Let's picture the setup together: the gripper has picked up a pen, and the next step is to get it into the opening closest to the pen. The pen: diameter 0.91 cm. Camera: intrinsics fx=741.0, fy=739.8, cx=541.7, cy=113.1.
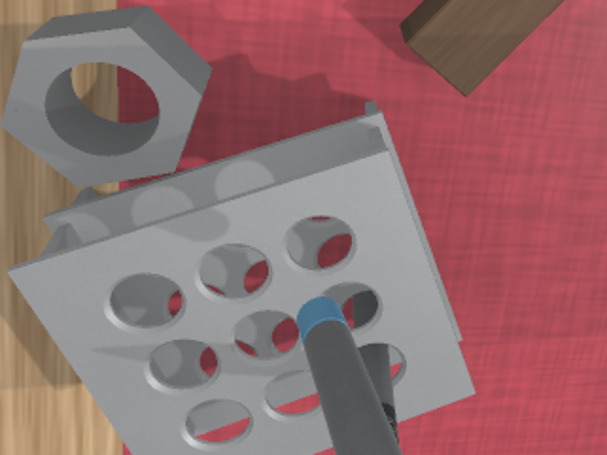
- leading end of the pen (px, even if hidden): (318, 314)
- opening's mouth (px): (319, 246)
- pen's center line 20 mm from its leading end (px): (335, 362)
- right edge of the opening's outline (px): (352, 245)
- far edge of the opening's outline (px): (319, 273)
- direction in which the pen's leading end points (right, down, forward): [-0.43, -0.21, 0.88]
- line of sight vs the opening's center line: 32°
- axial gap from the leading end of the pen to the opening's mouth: 27.9 mm
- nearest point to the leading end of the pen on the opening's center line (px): (318, 318)
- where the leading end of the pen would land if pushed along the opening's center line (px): (319, 243)
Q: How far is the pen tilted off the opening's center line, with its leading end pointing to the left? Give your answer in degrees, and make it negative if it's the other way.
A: 9
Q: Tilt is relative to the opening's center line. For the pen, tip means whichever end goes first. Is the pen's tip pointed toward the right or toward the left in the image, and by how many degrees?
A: Toward the left, 9°
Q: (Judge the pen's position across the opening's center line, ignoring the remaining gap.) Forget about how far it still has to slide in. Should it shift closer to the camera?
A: No
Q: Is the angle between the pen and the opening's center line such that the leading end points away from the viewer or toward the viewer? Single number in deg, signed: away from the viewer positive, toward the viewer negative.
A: 10
